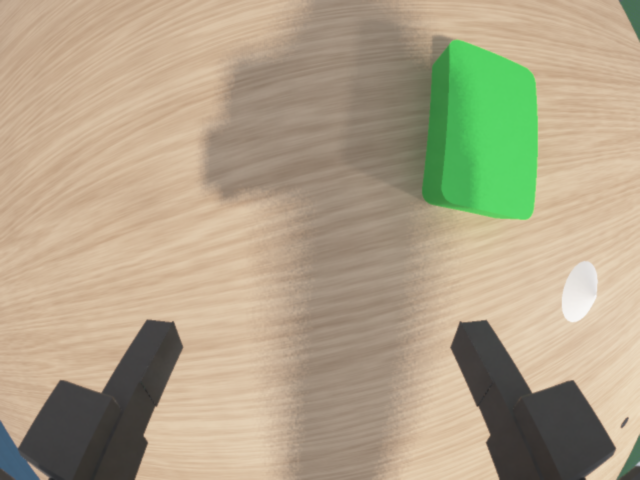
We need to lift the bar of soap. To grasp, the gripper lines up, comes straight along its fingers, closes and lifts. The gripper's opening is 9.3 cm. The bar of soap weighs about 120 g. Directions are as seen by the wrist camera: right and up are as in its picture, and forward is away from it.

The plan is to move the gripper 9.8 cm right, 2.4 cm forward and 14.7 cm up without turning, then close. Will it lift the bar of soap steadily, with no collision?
No.
